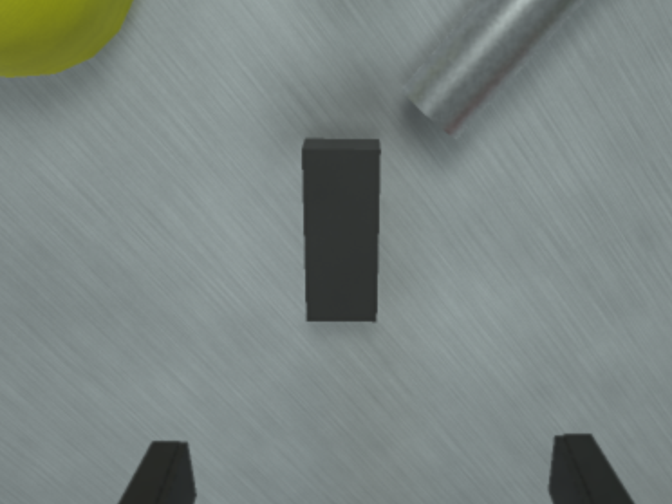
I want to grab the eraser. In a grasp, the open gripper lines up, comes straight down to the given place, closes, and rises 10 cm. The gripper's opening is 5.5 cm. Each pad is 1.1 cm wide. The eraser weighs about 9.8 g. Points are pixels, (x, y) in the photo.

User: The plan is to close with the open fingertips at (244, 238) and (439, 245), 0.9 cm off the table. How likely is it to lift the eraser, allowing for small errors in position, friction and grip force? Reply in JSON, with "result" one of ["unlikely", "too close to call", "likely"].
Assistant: {"result": "too close to call"}
